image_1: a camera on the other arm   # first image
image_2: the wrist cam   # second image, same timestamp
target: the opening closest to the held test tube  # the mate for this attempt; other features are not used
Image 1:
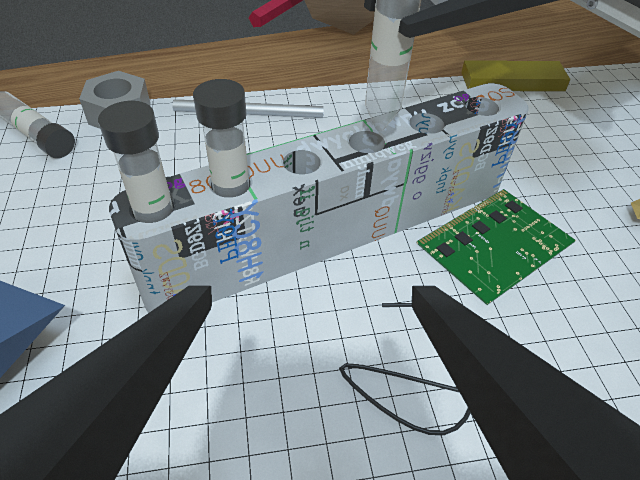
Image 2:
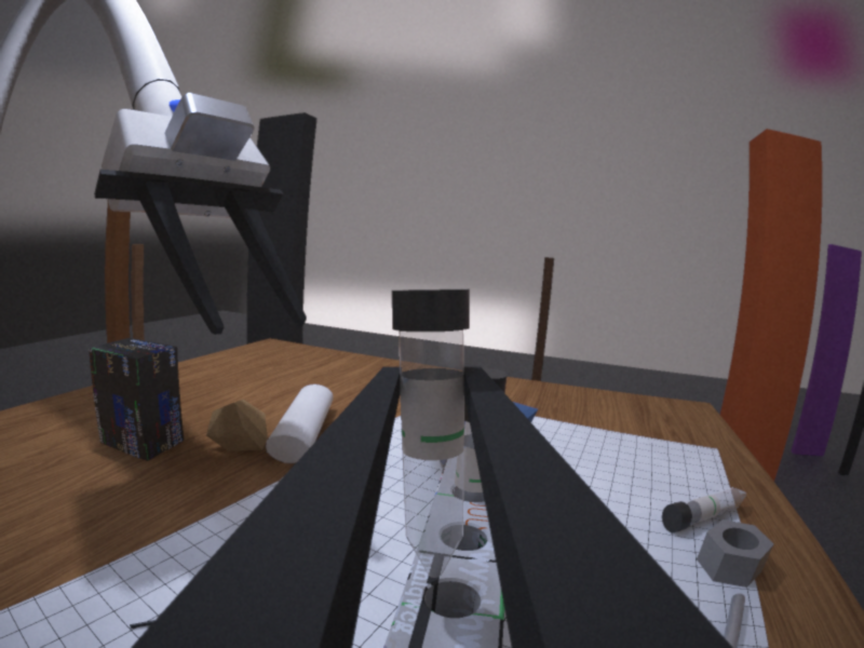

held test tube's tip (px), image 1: (379, 128)
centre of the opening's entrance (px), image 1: (367, 140)
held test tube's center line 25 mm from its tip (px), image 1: (386, 84)
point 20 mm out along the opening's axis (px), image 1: (371, 105)
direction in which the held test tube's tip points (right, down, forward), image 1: [0.00, 0.58, 0.82]
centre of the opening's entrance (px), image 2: (453, 597)
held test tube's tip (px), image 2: (435, 573)
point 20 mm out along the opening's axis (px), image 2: (459, 548)
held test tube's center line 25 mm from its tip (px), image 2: (433, 501)
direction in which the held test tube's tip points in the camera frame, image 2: [0.02, 1.00, 0.08]
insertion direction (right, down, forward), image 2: [-0.07, 0.98, 0.16]
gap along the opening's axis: 10.5 mm
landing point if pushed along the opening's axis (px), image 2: (432, 598)
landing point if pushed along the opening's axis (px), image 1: (377, 146)
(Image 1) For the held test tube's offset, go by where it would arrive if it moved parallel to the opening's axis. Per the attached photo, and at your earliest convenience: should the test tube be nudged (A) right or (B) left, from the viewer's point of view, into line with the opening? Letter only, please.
B
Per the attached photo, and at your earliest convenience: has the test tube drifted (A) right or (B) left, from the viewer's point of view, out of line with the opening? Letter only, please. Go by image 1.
A
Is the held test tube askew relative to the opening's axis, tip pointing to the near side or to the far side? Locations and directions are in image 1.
far side
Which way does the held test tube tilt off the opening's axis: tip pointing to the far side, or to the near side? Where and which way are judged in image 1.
far side
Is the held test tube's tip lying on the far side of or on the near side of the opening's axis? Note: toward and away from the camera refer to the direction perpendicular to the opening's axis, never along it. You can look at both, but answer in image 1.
near side
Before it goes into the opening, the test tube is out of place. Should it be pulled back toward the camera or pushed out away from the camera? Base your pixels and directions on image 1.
Pushed out
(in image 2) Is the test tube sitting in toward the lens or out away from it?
in
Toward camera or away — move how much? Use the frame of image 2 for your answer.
1.7 mm away from the camera.
